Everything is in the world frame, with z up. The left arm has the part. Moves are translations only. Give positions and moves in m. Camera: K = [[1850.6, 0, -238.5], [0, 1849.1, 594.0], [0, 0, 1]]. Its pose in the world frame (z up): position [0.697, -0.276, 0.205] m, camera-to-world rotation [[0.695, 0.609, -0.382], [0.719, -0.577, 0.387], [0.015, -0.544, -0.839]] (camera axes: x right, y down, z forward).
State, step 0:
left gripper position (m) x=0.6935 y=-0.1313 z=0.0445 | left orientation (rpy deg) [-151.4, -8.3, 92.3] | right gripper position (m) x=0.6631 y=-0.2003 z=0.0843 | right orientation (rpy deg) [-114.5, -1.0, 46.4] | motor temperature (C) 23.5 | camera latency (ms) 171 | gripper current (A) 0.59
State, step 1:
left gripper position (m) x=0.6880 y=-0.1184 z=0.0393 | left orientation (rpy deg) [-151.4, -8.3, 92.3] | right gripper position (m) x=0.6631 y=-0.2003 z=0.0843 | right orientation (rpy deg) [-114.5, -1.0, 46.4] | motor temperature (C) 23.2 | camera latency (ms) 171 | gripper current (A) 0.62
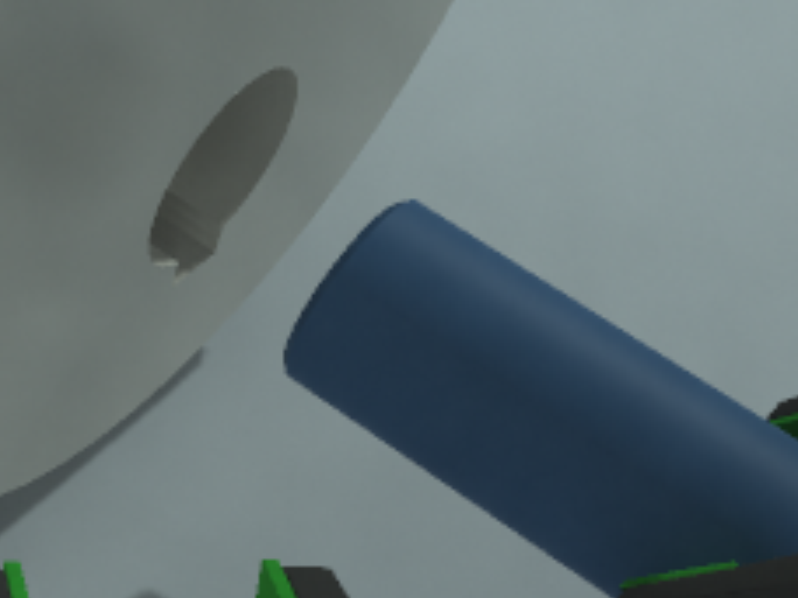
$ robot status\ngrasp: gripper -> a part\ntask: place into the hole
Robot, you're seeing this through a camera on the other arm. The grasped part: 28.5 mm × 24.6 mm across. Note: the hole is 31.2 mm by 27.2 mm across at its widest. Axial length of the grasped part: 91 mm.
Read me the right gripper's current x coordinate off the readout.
0.6631 m
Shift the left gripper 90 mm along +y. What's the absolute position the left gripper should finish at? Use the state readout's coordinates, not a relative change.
x=0.6880 y=-0.0284 z=0.0393
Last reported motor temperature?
23.2 C
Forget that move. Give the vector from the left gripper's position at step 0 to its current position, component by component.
x=-0.0055 y=0.0129 z=-0.0052
